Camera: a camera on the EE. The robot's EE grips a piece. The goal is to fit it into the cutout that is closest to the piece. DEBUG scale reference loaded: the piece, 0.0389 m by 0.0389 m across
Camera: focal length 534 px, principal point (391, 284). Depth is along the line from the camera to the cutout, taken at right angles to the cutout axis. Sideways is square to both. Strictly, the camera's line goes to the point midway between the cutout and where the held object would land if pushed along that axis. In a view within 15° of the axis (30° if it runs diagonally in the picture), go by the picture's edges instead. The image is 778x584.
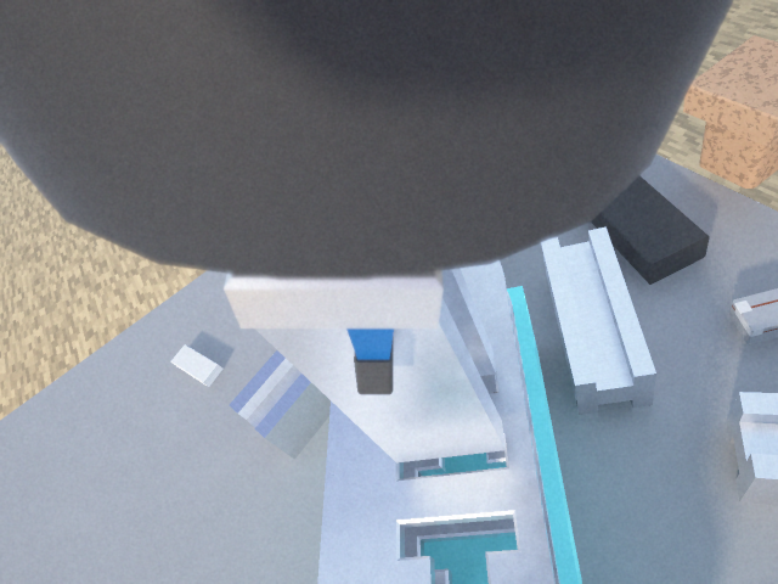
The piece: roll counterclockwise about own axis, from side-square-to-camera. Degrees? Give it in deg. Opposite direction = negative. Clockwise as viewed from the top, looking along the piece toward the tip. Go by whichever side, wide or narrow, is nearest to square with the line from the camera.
-28
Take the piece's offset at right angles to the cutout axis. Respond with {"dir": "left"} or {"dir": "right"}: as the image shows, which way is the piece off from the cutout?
{"dir": "right"}
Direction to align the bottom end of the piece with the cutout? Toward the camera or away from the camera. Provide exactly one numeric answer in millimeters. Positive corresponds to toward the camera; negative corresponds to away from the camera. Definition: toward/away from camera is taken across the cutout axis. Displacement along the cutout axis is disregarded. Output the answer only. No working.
+2
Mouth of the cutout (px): (447, 419)
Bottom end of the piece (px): (446, 404)
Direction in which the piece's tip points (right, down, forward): [0.33, 0.56, 0.76]
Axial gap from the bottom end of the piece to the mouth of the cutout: 8 mm
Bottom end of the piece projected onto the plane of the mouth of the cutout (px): (451, 412)
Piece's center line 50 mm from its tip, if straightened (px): (405, 336)
